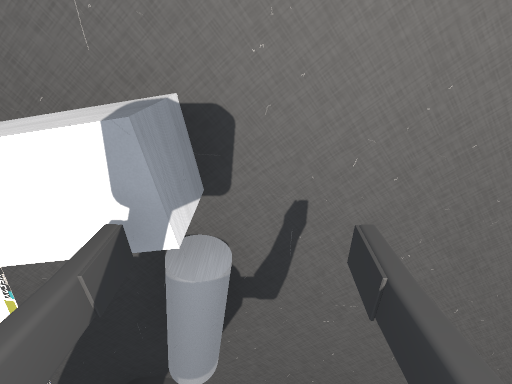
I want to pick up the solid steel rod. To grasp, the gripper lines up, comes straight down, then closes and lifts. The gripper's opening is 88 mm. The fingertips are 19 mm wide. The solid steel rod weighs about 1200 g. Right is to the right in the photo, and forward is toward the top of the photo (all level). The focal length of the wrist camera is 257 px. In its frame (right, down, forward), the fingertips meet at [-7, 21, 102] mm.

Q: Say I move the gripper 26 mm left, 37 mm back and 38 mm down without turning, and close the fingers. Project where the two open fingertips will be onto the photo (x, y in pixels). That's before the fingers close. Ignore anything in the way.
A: [130, 249] and [276, 249]

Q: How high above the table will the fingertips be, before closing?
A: 24 mm

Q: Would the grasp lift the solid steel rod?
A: No

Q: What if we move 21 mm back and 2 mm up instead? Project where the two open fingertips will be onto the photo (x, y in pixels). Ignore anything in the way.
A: [139, 284] and [342, 285]

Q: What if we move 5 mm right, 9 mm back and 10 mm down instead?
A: [155, 244] and [351, 245]

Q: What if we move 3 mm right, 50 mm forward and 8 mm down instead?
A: [113, 110] and [381, 107]

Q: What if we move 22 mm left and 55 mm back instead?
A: [111, 326] and [285, 328]

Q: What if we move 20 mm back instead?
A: [140, 279] and [342, 280]

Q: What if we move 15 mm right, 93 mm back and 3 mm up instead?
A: [192, 375] and [350, 378]
